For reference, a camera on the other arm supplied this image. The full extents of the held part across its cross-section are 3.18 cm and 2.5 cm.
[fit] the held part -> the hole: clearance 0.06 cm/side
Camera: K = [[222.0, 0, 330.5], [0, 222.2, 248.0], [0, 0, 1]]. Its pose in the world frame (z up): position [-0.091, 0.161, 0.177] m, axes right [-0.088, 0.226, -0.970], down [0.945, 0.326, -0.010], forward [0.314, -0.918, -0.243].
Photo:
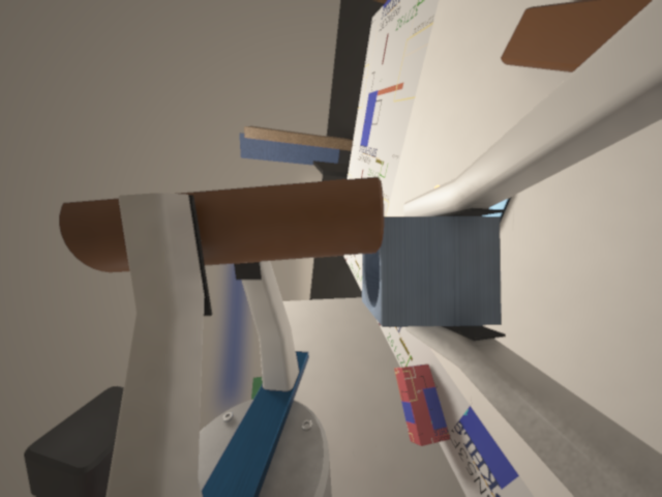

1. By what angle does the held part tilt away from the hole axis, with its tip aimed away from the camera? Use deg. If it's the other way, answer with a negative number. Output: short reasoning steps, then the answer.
Tip at [374, 207]
50 mm back along its center line: [234, 219]
If it were straight, that would be at [230, 207]
The difference has a component of 3.6 px further from the camera
At about 1.21 px/mm, that's 3.6 / 1.21 = 3.0 mm
Its tail end leans asin(3.0 / 50) = 3° that way, so its tip points nearer to the camera
Answer: -3

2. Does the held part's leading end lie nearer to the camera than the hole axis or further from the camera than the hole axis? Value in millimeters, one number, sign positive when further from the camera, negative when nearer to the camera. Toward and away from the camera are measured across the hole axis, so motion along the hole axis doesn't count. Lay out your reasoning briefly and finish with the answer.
Tip at [374, 207], hole at [369, 267]
Gap along the axis ≈ 1.5 mm
Pushed straight in, it lands at [379, 207]
Its miss has a component of 9.3 px nearer to the camera
Scale that way ≈ 0.59 px/mm
Offset = 9.3 / 0.59 = 15.8 mm
Answer: -15.8

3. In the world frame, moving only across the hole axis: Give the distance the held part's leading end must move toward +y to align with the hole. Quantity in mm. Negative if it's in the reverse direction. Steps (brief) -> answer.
Move toward the bottom of the picture ≈ 23.1 mm, along [0.96, 0.30, -0.02]
Move further from the camera ≈ 15.9 mm, along [0.28, -0.94, -0.21]
y: 23.1 × 0.3 + 15.9 × -0.94 = -8.0 mm
Answer: -8.0

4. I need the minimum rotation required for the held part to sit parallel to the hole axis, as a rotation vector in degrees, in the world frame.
[-2, -5, -1]

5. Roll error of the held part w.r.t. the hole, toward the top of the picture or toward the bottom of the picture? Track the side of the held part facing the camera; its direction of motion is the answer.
Down

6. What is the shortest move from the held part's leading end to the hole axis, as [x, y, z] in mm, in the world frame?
[26.5, -8.0, -3.8]

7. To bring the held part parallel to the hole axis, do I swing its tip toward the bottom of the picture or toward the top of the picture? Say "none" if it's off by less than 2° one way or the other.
Down

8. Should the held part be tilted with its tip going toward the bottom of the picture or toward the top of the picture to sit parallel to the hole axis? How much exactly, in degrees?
Down, 4°

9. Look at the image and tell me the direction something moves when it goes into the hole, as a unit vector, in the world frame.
[-0.08, 0.19, -0.98]

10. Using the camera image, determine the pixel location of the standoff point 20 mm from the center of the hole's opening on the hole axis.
[322, 268]

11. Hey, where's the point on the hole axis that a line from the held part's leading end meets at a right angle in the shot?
[366, 267]
